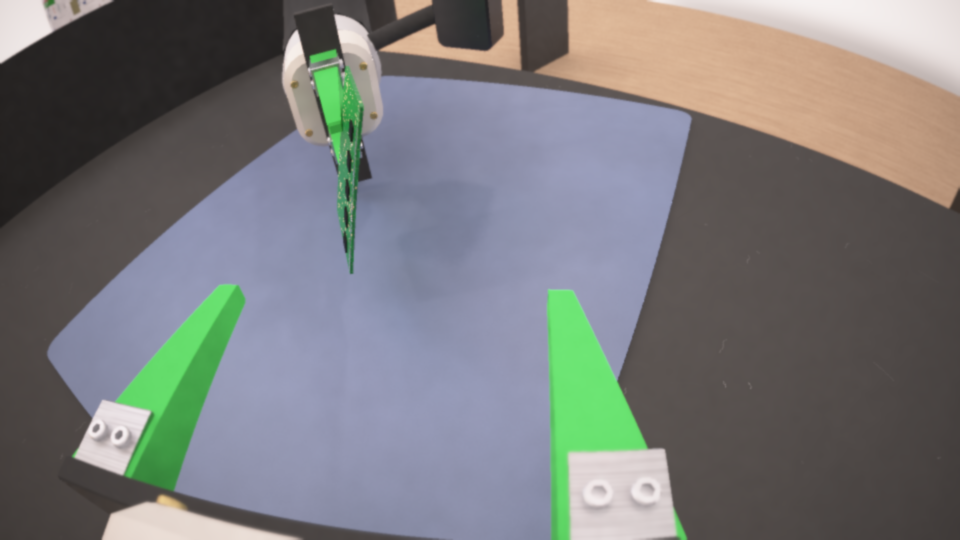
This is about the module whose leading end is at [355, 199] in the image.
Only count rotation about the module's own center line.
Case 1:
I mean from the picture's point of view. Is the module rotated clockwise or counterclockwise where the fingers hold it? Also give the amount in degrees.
Clockwise, 17°
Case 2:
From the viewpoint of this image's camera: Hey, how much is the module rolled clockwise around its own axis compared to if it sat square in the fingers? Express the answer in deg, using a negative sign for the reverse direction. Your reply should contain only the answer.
17
